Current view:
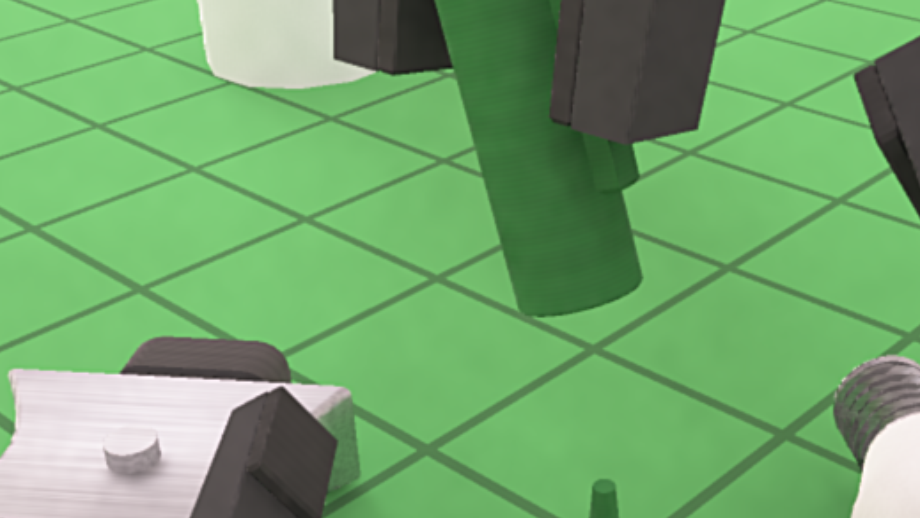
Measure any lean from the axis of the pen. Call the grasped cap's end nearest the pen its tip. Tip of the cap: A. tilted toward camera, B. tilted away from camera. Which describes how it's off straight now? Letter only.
A
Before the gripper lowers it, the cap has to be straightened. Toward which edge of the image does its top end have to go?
Right
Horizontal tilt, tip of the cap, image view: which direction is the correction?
Left
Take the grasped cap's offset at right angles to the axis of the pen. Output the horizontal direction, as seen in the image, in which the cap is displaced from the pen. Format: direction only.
left
